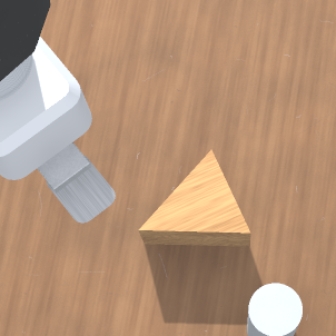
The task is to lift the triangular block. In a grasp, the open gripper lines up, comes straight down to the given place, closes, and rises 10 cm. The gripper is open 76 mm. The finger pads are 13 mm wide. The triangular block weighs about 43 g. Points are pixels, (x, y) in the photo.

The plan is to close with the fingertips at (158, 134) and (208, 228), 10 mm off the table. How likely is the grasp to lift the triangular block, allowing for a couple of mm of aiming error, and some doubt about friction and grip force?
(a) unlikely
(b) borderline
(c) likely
a
